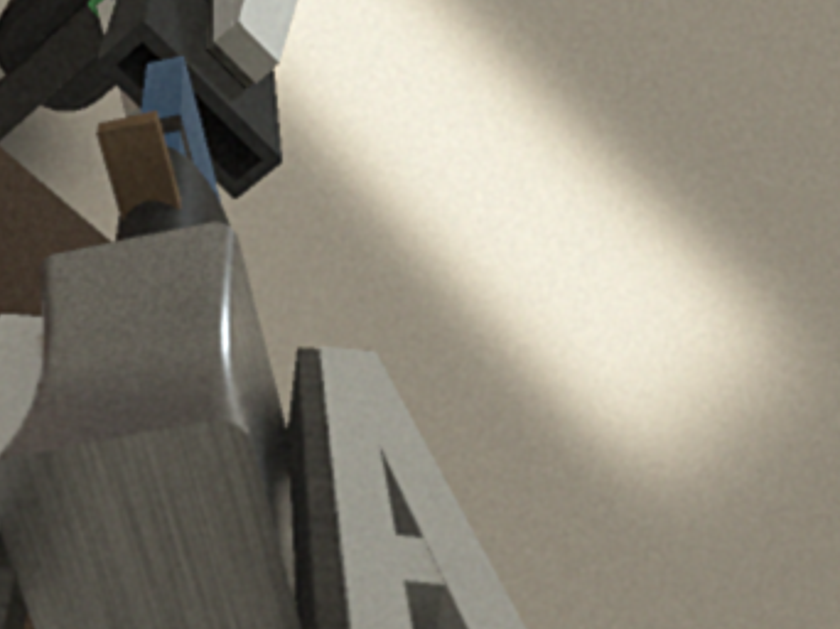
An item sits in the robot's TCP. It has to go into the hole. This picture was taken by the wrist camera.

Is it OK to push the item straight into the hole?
No. Turn the item 30° anticlockwise, as seen from its rear end. Then guide it straight in.
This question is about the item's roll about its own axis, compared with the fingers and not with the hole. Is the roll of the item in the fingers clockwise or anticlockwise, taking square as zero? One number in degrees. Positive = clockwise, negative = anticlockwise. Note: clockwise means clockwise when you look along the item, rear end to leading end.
-18
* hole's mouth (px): (190, 112)
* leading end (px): (187, 139)
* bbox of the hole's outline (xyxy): [115, 41, 262, 182]
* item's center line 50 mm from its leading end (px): (177, 458)
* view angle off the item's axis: 25°
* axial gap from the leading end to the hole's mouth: 0.007 m
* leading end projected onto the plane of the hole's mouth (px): (189, 112)
